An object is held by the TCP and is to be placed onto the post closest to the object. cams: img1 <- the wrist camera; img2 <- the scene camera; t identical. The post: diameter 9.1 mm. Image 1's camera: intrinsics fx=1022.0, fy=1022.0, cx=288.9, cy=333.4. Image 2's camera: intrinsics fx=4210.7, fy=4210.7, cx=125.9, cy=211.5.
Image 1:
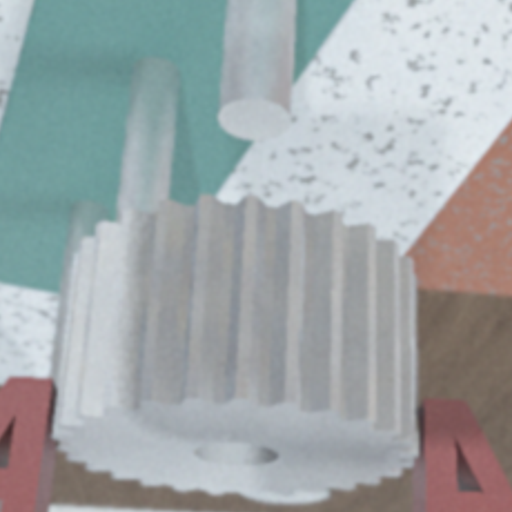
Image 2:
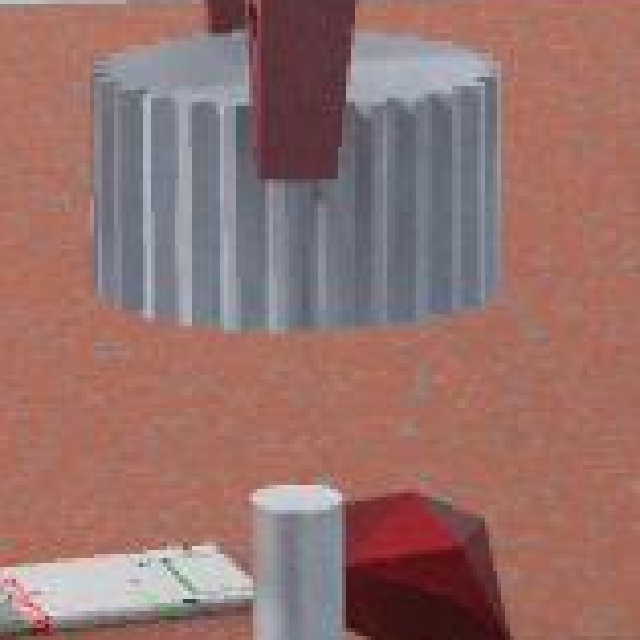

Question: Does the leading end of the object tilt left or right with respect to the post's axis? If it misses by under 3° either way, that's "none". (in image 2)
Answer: none
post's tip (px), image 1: (254, 120)
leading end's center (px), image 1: (245, 278)
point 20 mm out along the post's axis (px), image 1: (246, 263)
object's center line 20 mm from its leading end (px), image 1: (237, 443)
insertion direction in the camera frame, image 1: [0.04, -0.93, 0.38]
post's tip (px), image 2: (297, 498)
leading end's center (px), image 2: (295, 281)
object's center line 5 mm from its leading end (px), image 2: (295, 231)
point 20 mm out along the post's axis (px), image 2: (295, 300)
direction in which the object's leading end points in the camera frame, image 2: [0.01, 0.97, 0.23]
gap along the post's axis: 21.9 mm
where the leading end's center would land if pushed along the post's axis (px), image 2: (297, 498)
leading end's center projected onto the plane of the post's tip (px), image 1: (254, 120)
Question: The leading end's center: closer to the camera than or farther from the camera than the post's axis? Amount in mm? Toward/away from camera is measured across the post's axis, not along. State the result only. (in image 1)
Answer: 0.0 mm
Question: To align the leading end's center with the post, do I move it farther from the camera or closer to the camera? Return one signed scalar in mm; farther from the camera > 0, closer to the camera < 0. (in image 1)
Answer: 0.0
